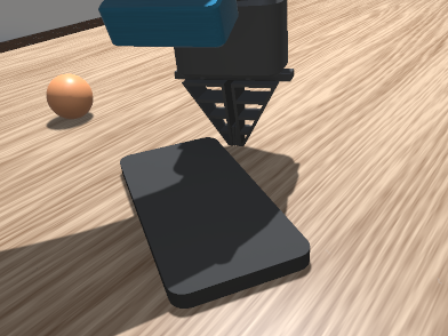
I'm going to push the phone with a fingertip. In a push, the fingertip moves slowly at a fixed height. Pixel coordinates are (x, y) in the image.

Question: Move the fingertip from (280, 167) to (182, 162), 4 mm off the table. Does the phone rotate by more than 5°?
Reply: Yes.
